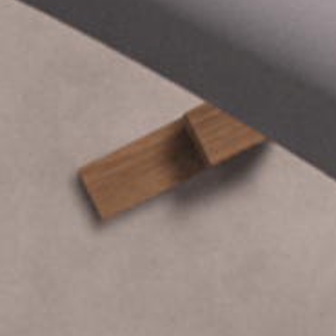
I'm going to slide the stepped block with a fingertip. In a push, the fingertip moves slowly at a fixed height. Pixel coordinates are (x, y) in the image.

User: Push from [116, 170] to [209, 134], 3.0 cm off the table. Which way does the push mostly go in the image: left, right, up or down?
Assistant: right

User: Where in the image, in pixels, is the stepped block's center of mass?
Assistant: [210, 134]

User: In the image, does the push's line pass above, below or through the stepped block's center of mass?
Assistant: Through it

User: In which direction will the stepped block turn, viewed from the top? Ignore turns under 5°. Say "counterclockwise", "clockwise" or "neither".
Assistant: neither
